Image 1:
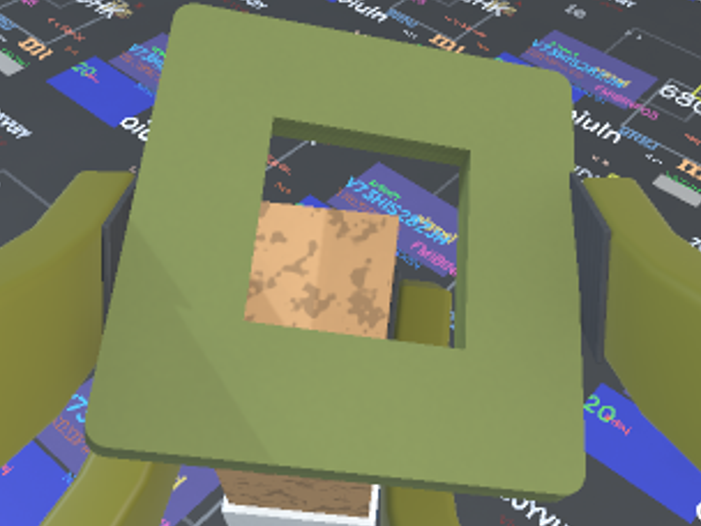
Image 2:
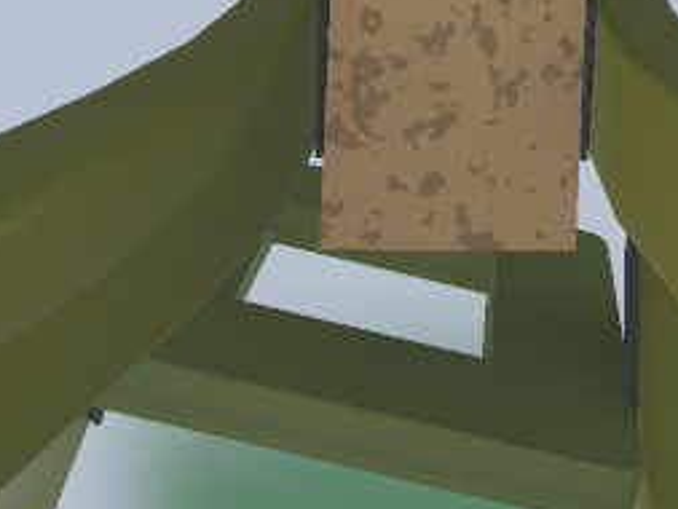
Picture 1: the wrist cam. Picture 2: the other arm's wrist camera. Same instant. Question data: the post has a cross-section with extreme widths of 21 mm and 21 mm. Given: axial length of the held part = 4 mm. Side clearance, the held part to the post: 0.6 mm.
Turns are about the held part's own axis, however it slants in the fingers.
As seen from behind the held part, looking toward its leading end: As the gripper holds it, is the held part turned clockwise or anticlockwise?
clockwise

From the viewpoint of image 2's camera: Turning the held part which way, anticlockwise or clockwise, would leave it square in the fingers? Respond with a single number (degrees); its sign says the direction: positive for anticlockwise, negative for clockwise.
-3

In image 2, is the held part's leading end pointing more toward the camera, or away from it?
toward
